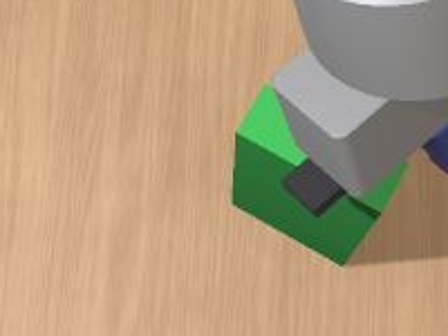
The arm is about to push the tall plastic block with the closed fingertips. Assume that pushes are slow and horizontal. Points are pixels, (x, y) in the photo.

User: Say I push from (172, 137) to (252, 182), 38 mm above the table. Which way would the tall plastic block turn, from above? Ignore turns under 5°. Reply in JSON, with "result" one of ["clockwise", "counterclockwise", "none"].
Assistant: {"result": "none"}
